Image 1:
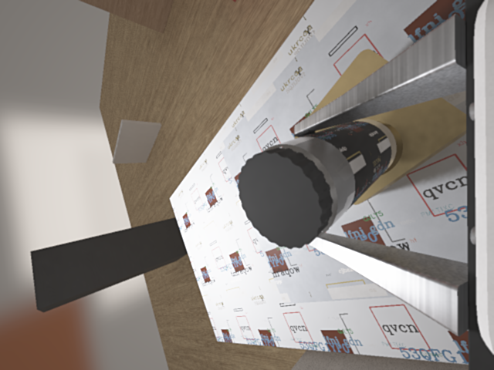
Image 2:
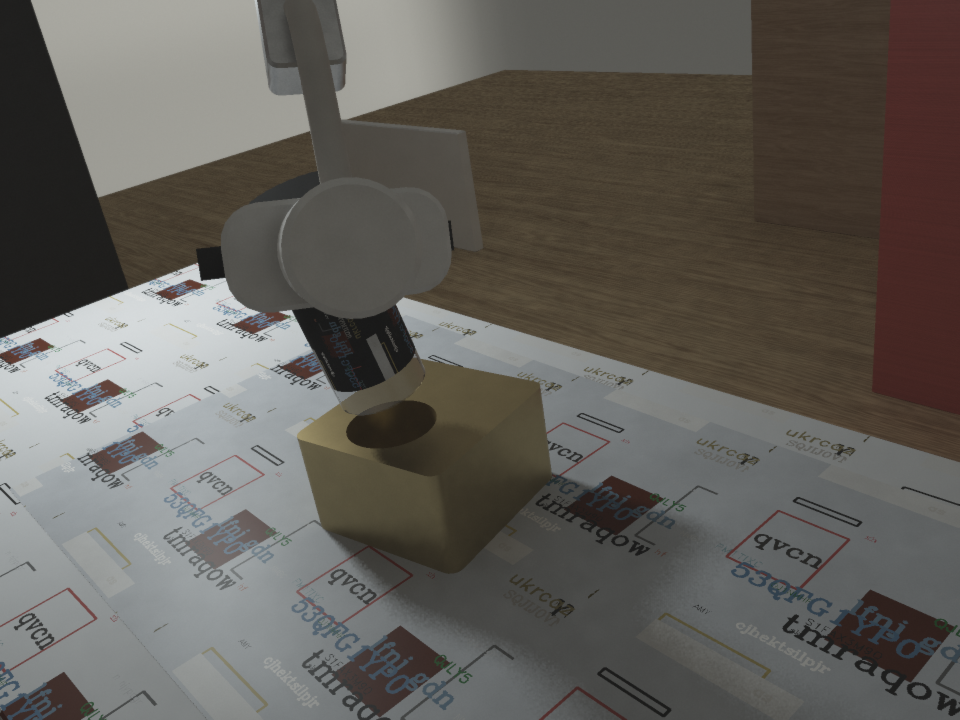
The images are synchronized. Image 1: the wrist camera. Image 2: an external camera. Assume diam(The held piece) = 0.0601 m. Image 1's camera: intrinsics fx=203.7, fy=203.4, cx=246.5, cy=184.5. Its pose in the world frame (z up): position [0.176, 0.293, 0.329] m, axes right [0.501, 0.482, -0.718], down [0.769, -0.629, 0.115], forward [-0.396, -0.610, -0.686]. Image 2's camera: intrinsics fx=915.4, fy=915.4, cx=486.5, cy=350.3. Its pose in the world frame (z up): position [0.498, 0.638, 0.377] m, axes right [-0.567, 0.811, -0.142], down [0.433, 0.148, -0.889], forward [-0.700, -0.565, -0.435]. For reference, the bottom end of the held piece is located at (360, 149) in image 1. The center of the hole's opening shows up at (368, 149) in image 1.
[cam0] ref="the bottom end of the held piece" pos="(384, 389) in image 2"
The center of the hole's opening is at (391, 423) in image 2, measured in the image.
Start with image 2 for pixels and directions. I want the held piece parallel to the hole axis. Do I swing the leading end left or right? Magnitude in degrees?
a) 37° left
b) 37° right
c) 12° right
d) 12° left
d
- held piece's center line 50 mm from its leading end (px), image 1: (340, 161)
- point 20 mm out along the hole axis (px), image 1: (362, 149)
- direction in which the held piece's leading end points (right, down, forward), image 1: [0.70, -0.32, 0.64]
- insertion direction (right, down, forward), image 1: [0.72, -0.11, 0.69]
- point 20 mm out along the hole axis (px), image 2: (385, 397)
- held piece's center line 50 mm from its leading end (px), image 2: (353, 325)
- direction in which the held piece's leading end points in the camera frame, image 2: [0.34, 0.83, 0.45]
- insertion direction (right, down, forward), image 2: [0.14, 0.89, 0.44]
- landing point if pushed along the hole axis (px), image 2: (391, 423)
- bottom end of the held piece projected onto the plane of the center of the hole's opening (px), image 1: (368, 149)
